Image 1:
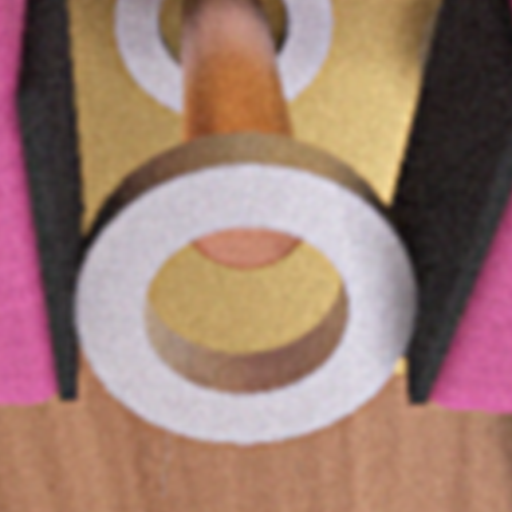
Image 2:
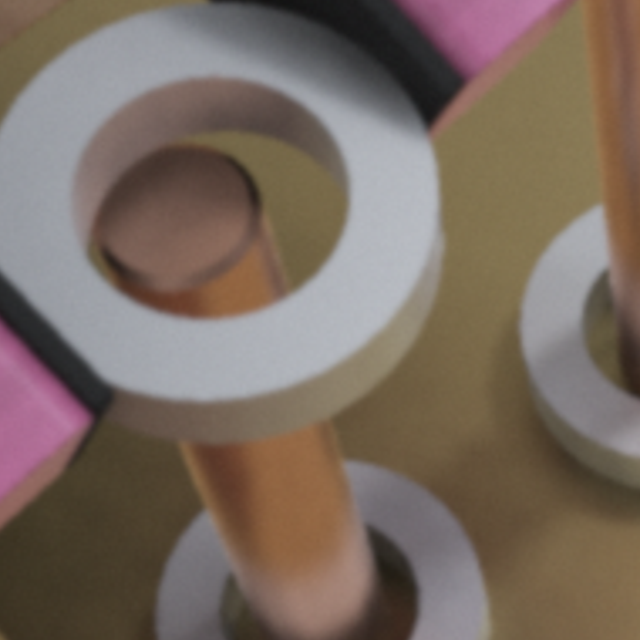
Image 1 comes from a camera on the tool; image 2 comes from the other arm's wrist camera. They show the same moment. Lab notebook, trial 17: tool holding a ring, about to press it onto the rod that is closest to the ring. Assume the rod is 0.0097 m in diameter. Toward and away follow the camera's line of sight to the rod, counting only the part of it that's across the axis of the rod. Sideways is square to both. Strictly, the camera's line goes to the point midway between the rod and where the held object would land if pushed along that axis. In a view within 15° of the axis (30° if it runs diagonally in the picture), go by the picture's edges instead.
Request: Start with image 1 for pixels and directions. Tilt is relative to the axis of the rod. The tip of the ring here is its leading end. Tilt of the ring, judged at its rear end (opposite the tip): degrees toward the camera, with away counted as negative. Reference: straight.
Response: -4°
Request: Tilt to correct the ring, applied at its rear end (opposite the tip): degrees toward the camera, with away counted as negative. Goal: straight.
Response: 4°
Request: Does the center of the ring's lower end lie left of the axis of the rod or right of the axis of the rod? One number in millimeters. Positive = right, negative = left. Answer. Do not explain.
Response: -1
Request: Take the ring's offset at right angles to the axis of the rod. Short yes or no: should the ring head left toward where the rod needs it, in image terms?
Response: No
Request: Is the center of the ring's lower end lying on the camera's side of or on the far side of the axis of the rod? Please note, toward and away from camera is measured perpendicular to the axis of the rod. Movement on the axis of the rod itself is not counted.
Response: far side
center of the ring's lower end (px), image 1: (242, 273)
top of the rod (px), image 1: (247, 216)
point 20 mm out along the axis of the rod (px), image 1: (262, 355)
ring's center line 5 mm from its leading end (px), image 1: (246, 310)
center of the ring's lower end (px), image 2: (223, 248)
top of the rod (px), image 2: (174, 210)
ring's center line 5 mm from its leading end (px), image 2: (212, 201)
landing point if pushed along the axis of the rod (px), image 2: (226, 257)
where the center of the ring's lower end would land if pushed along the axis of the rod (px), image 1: (242, 267)
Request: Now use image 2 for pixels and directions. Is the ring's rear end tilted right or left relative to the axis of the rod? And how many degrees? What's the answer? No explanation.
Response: right, 3°
